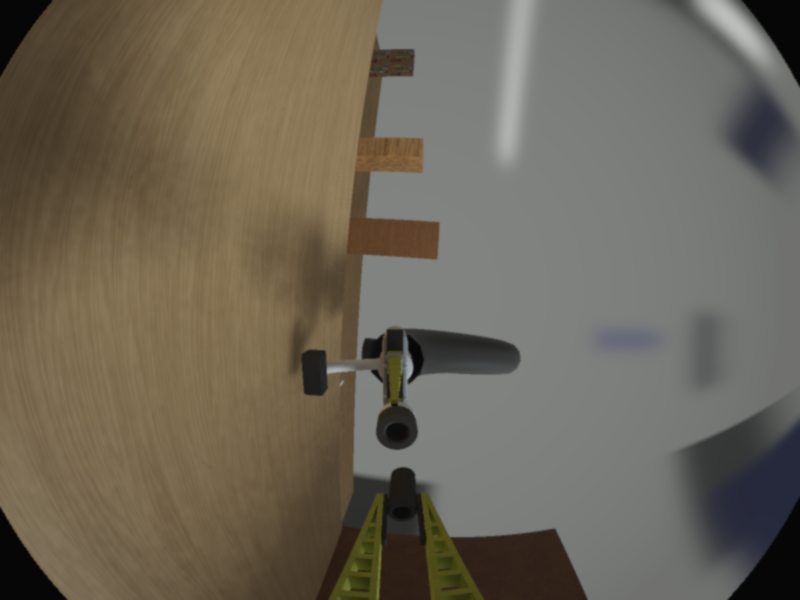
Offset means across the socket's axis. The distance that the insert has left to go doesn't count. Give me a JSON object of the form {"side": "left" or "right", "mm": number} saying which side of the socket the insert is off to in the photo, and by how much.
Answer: {"side": "right", "mm": 3}
